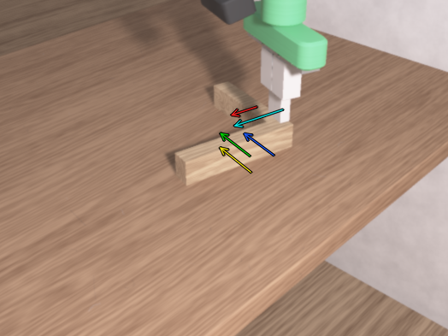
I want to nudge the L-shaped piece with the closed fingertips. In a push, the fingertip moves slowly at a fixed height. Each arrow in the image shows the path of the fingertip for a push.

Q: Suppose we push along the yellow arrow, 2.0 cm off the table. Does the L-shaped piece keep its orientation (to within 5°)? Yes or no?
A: No
